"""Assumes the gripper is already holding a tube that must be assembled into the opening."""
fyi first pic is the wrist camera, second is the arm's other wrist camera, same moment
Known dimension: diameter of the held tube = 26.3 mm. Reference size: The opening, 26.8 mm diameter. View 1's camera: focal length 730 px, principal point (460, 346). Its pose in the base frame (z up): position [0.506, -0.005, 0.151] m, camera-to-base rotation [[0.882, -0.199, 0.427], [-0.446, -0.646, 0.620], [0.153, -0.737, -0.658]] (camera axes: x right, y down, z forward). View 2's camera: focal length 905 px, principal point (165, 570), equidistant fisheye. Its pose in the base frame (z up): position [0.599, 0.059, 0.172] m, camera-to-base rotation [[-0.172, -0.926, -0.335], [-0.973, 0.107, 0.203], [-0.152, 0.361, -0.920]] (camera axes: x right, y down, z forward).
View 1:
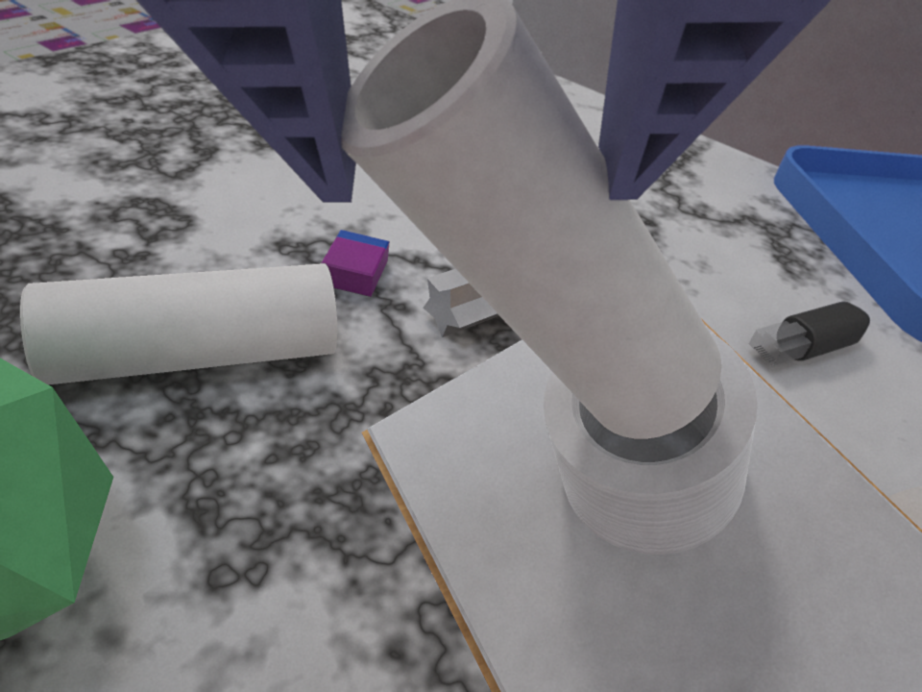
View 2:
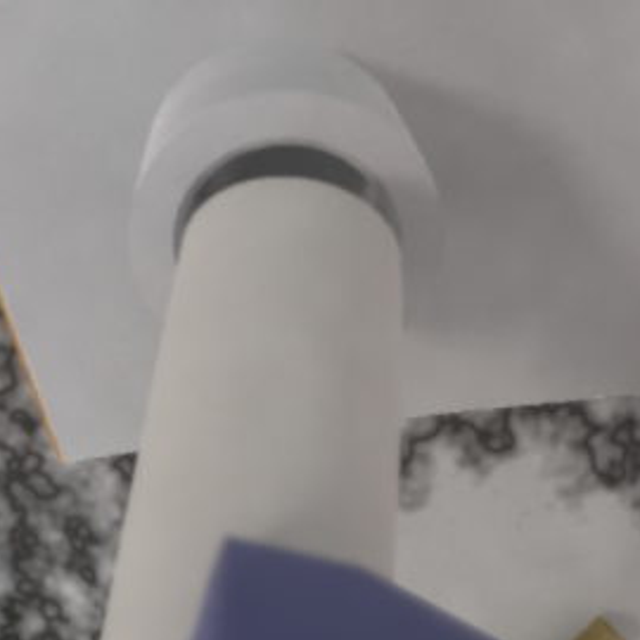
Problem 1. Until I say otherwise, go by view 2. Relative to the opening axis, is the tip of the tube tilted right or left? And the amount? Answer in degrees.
right, 8.4 degrees
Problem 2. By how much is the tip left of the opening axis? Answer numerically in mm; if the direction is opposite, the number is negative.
-0.2
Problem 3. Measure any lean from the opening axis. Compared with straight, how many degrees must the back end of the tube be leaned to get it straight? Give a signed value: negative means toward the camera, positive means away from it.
-17.6°
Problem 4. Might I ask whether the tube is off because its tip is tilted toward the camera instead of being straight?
Yes
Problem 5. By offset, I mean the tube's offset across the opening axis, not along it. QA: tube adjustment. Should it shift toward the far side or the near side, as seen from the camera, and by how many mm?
Far side, 1.2 mm
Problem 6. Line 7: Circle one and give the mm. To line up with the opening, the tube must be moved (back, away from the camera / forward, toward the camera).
Back, away from the camera, 1.2 mm
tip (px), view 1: (651, 375)
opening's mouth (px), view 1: (646, 398)
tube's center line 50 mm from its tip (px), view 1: (523, 207)
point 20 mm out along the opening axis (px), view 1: (642, 338)
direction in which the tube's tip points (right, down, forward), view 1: [0.54, 0.51, 0.66]
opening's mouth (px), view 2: (287, 244)
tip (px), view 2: (291, 261)
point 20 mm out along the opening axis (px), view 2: (296, 322)
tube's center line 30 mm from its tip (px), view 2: (268, 469)
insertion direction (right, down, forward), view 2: [0.07, -0.72, 0.69]
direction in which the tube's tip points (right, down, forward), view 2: [0.15, -0.89, 0.42]
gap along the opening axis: 7.3 mm
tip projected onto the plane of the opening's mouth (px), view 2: (288, 236)
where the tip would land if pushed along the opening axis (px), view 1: (652, 396)
